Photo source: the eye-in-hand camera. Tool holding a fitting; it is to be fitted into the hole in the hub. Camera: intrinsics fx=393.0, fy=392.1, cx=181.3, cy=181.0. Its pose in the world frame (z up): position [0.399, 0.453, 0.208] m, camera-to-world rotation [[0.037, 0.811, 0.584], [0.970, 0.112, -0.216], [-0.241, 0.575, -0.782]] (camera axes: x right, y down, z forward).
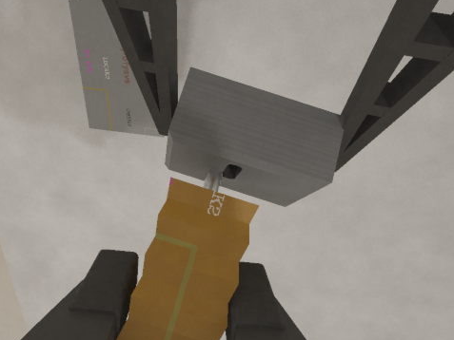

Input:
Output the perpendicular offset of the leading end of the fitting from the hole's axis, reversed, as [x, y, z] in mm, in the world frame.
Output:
[-0.5, 3.8, 1.0]
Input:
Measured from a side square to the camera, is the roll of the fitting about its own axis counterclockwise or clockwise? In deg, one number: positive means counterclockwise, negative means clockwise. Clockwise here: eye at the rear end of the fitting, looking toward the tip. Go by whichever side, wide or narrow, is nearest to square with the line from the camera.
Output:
-4
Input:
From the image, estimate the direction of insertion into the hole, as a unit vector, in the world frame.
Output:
[-0.59, 0.13, -0.79]
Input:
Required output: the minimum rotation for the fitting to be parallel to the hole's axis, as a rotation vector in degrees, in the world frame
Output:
[0, 0, 0]
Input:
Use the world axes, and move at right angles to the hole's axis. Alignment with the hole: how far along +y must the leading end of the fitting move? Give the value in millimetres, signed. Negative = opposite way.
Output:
+4
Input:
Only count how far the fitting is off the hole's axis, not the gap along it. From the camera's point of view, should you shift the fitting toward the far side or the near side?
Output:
The near side
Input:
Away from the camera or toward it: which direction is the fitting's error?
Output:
Away from the camera.
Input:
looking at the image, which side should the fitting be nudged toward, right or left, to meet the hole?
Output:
right
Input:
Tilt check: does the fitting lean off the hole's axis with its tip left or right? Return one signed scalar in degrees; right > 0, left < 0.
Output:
0
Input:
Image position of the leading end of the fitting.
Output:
(213, 176)
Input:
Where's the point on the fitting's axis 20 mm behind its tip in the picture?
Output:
(189, 257)
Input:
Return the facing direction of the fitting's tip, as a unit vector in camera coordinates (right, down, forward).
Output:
[0.30, -0.92, 0.25]
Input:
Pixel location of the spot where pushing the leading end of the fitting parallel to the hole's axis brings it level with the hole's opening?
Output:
(215, 169)
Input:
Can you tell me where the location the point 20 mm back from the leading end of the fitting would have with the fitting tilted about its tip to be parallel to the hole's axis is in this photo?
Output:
(189, 257)
